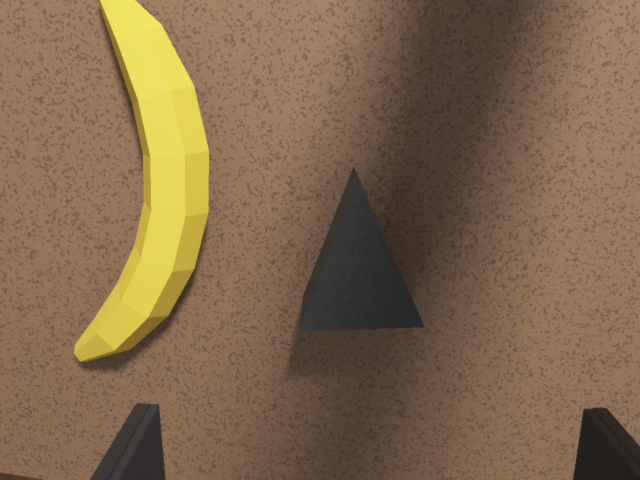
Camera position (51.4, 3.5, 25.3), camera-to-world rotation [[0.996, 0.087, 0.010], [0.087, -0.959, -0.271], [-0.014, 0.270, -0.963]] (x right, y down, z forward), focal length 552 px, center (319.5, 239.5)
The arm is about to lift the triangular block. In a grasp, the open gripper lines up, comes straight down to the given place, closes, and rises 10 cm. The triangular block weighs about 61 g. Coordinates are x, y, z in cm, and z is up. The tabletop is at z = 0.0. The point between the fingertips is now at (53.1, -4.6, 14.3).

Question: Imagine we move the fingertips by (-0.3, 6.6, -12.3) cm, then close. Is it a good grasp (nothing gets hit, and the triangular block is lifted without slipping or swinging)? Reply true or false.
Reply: false

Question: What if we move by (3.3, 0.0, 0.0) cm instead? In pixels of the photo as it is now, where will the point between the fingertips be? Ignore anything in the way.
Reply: (508, 462)

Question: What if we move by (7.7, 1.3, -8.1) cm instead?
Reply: (565, 297)

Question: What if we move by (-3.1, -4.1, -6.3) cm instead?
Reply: (257, 429)

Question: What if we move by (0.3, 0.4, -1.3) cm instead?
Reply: (379, 404)

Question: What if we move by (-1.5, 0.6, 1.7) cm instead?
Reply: (304, 473)

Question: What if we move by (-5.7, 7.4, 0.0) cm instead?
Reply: (119, 100)
